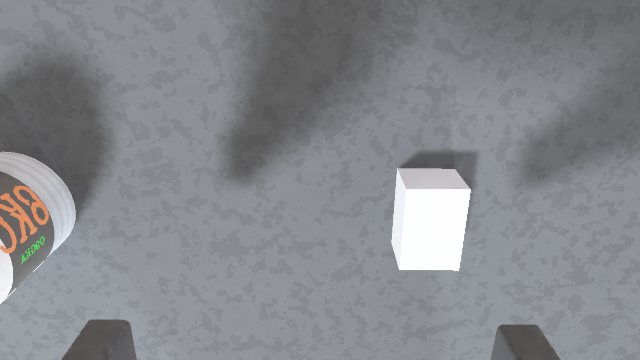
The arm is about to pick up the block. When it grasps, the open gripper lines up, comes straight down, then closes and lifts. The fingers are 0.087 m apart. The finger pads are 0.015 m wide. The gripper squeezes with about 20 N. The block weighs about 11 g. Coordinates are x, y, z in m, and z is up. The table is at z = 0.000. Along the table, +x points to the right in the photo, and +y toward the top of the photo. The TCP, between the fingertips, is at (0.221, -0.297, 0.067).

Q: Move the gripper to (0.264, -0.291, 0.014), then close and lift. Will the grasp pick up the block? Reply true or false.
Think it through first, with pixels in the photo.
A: Open fingertips: (314, 223) and (562, 227)
Their height above the table: 0.014 m
Way in: clear.
The fingers overlap it by 0.005 m from their tips.
Width at the pads: 0.020 m
Once gripped, the pads press on it head-on.
Weight: about 11 g
Center of mass: (427, 218), 0.000 m horizontally from the middle of where it's gripped
The pads can hold that.
Answer: true

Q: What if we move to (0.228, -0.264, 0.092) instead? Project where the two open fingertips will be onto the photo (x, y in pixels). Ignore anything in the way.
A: (94, 301) and (618, 308)

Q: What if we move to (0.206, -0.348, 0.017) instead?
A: (166, 356) and (389, 358)

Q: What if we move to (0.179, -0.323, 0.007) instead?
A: (97, 288) and (320, 291)

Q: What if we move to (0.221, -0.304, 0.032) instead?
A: (179, 286) and (449, 289)

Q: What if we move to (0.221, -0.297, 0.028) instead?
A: (181, 258) and (448, 261)
